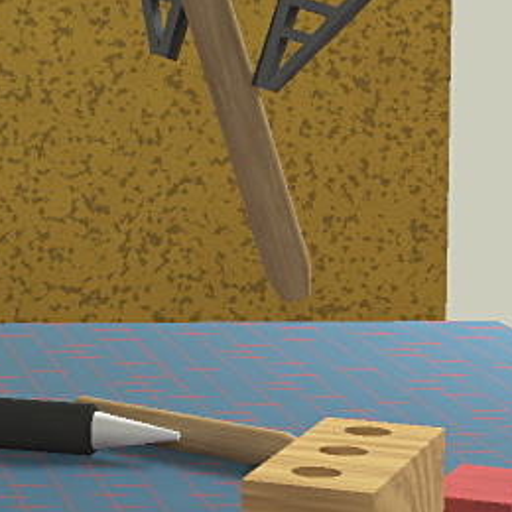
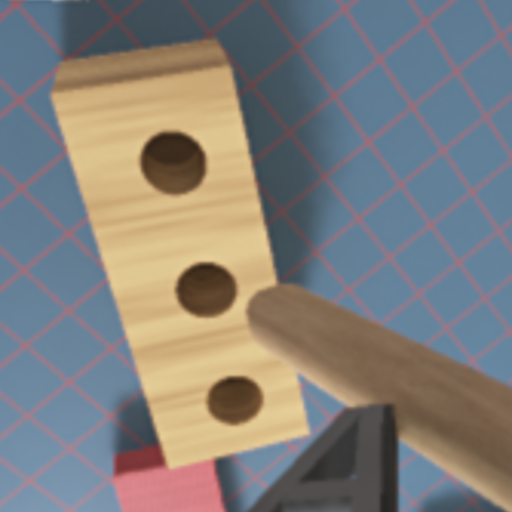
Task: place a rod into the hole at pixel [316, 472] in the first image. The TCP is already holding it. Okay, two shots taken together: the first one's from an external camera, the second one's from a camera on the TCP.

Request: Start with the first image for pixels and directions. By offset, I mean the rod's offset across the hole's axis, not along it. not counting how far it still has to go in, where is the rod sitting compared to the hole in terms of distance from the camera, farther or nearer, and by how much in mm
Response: farther, 17.1 mm
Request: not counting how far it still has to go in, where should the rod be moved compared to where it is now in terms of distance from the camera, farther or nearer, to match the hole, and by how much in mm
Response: nearer, 17.1 mm
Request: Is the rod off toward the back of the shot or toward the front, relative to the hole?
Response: Toward the back
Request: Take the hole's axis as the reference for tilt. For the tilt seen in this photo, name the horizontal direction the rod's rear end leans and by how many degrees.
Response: Left, 17°
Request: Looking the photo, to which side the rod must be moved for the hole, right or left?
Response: Right
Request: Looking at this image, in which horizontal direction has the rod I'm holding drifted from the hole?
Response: To the left.
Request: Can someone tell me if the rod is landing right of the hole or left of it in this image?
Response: It's landing left of it.
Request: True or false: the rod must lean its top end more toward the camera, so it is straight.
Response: False
